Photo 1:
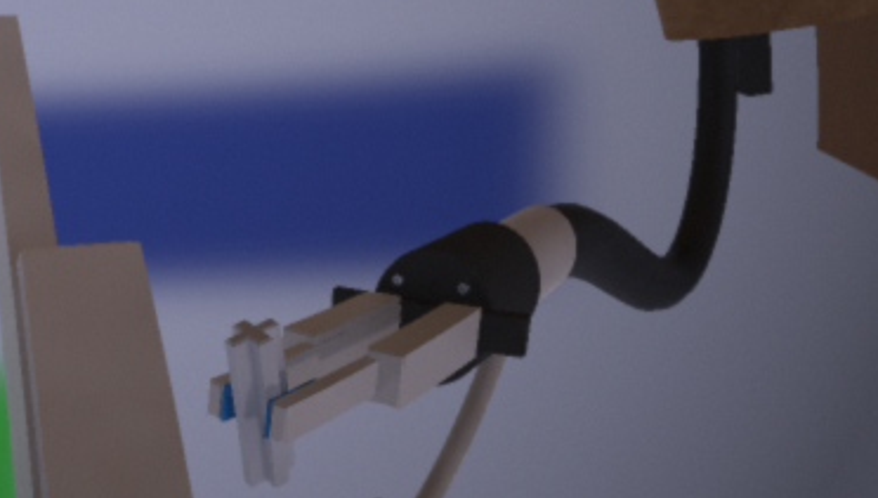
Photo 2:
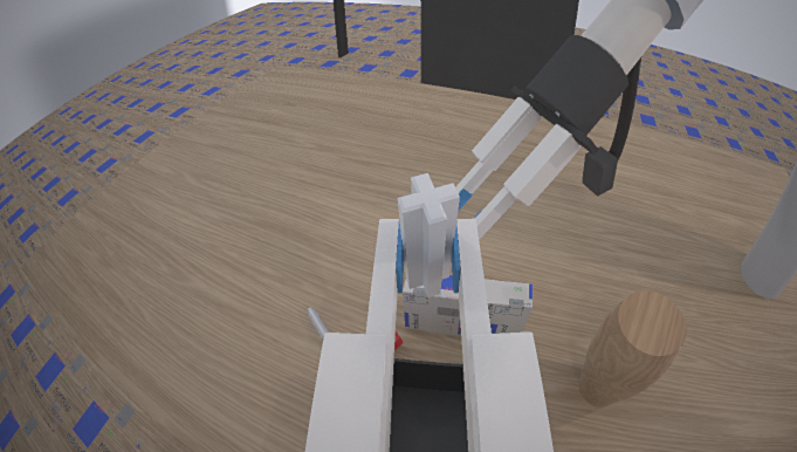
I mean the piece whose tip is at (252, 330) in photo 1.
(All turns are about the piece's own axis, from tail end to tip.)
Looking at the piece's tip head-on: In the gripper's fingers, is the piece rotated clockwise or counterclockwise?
clockwise
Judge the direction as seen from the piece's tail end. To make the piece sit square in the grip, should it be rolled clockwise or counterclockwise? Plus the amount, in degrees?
18° clockwise
